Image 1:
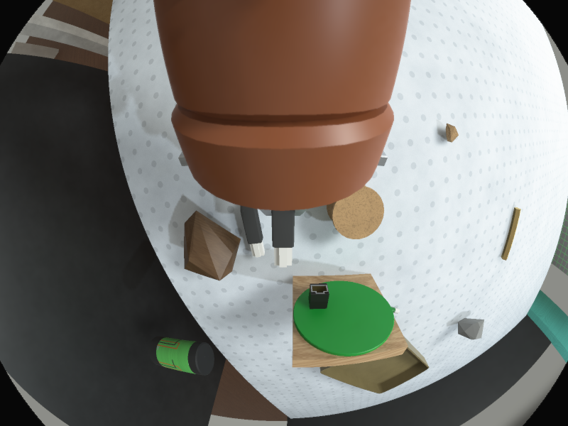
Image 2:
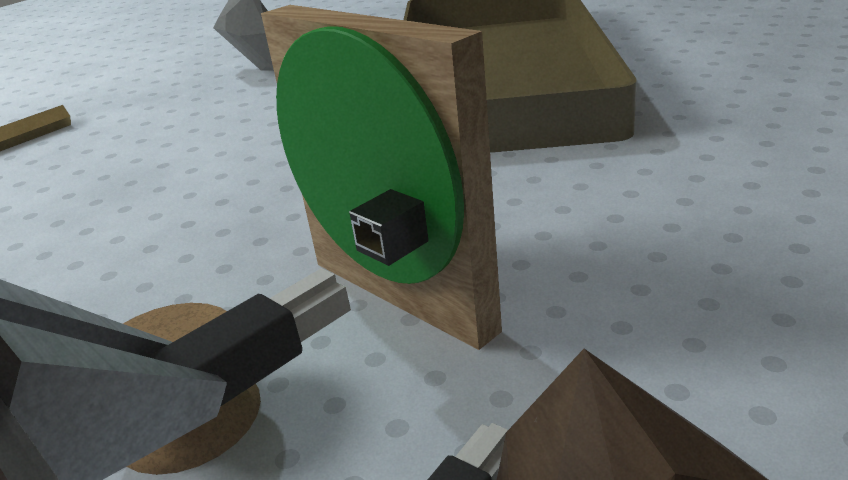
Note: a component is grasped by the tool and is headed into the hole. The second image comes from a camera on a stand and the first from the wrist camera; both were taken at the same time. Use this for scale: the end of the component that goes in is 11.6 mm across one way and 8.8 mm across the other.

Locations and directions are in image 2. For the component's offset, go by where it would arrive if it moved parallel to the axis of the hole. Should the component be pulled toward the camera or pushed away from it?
pushed
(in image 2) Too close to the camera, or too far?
Too close.
